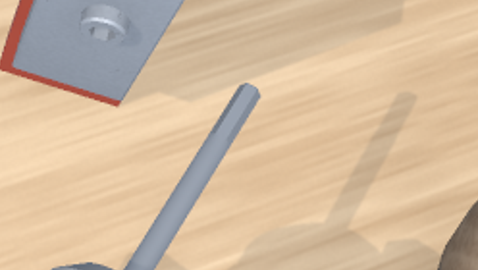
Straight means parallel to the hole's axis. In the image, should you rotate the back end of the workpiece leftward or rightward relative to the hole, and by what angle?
Rightward, 18°
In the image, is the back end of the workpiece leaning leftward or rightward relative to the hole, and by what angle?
Leftward, 18°
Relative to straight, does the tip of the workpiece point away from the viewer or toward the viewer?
away
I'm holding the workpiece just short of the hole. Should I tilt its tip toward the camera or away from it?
Toward the camera.
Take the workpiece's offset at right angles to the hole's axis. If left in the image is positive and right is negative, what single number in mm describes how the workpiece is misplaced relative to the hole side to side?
-23.1 mm
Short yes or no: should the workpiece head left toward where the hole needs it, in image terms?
Yes
